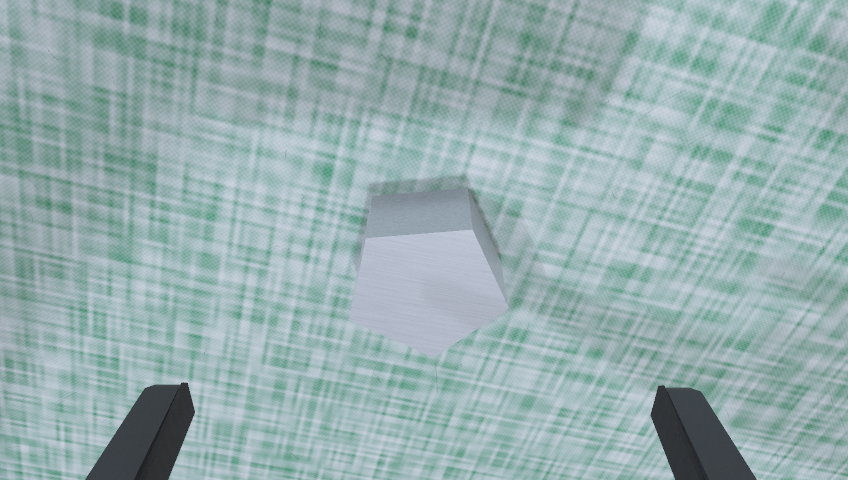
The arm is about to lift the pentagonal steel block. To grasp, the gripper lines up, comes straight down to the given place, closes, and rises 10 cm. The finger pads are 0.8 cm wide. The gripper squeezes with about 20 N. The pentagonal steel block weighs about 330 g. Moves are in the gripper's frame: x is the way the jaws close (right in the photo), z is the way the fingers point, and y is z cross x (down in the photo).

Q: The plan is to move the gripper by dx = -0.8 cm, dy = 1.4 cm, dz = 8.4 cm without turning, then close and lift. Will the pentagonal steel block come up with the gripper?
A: Yes.

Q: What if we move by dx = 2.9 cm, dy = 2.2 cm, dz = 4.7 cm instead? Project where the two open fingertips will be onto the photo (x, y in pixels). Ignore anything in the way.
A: (370, 328) and (696, 330)

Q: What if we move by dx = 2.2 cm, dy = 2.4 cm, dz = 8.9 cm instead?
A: (357, 248) and (626, 250)

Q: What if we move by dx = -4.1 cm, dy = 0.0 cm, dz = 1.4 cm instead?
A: (15, 345) and (436, 348)

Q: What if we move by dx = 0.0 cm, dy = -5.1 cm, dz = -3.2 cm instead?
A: (12, 271) and (834, 277)
